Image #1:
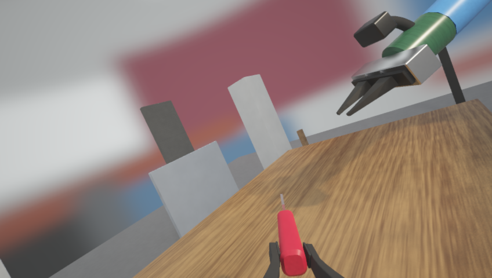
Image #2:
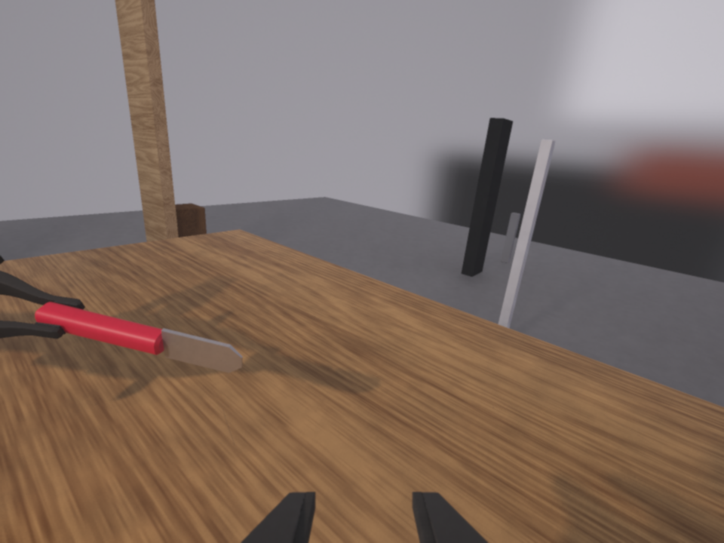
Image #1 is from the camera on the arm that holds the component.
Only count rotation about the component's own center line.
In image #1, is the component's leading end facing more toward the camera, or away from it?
away
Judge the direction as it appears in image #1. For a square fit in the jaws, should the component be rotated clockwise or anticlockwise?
clockwise
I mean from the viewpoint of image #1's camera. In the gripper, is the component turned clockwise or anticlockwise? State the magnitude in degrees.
anticlockwise, 12 degrees
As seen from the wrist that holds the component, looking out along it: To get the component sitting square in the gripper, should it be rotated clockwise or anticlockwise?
clockwise
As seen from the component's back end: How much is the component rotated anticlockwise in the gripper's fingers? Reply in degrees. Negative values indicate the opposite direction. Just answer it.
12
